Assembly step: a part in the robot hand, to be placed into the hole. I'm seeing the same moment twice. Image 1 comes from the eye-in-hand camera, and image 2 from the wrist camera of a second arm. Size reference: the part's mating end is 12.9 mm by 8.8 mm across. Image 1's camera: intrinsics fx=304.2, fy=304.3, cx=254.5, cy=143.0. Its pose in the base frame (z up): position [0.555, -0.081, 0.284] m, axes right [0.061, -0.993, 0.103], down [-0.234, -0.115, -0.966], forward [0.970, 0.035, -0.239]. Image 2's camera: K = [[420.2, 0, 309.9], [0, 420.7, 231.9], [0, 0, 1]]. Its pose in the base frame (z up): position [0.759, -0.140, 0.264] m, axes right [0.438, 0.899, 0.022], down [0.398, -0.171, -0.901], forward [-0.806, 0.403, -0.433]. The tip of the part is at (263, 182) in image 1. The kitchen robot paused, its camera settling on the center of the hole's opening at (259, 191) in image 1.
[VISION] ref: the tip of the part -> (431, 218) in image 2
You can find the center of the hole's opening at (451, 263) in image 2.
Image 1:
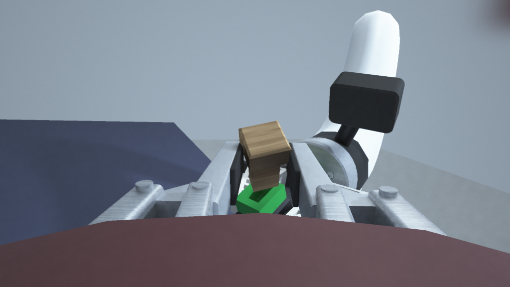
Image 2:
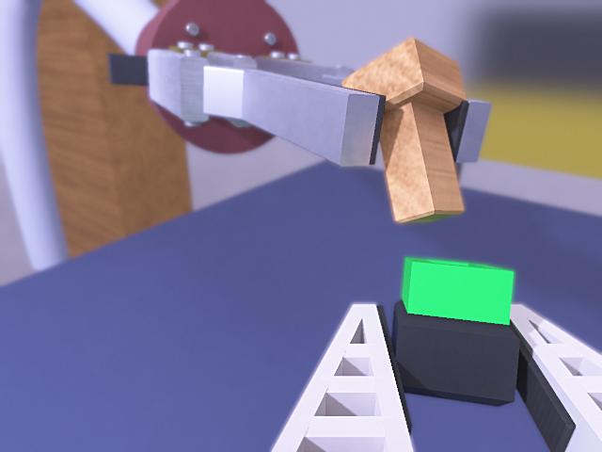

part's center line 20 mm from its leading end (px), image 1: (264, 157)
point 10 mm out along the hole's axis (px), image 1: (256, 177)
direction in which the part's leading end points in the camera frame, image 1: [0.01, 0.67, 0.74]
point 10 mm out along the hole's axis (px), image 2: (456, 214)
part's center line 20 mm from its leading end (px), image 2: (411, 126)
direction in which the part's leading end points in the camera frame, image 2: [0.17, 0.98, -0.13]
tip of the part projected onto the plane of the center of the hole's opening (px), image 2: (427, 260)
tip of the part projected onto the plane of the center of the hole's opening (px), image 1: (266, 195)
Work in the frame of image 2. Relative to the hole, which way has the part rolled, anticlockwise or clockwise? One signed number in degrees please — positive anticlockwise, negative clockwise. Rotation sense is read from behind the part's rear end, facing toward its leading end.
-36
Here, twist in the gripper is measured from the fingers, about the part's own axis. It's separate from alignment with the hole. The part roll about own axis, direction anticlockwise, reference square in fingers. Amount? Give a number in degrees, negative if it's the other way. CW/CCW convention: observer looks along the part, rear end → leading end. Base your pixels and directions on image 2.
+18
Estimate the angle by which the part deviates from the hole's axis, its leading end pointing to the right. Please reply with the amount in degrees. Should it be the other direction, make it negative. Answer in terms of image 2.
+16
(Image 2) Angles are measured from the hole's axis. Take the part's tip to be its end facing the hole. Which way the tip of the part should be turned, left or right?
It should be turned to the left.
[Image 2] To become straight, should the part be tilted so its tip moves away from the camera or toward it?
It should be tilted so its tip moves away from the camera.
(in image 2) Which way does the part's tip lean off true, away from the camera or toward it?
Toward
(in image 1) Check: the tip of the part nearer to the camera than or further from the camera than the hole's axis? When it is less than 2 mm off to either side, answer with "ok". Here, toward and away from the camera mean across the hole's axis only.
nearer
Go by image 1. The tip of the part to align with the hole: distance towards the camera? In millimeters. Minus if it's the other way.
-3.6
